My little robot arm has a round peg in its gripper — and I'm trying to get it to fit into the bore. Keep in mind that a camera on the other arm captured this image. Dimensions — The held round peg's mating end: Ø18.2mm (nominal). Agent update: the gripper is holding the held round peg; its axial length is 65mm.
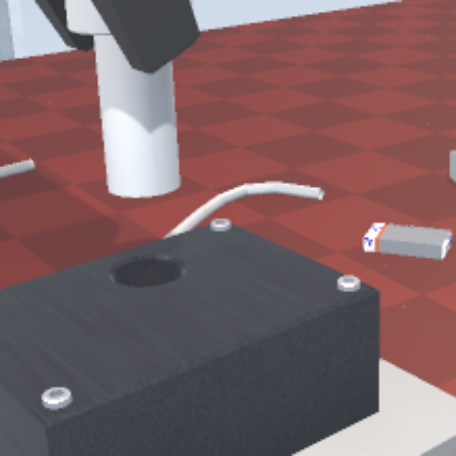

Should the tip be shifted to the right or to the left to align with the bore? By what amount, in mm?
Left, 1.0 mm
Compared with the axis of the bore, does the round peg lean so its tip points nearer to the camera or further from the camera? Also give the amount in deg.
Nearer, 2°
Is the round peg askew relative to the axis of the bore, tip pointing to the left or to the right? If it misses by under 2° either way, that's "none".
none
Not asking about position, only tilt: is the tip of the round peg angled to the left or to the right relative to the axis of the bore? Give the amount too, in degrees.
0°
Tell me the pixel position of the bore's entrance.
(147, 270)
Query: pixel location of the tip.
(144, 186)
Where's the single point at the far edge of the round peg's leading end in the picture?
(143, 176)
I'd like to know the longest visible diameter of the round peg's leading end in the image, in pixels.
72 px
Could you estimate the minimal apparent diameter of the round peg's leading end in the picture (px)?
21 px
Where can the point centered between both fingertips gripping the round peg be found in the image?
(132, 46)
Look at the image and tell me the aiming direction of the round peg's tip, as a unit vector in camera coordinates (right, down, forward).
[0.04, 0.94, 0.33]
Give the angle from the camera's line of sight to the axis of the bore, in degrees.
66°
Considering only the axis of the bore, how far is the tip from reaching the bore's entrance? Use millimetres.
23.6 mm
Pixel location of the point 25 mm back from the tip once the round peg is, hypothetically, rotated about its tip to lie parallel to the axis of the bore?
(136, 89)
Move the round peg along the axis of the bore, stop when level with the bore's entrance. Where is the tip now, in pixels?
(151, 271)
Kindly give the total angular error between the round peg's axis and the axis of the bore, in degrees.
2°
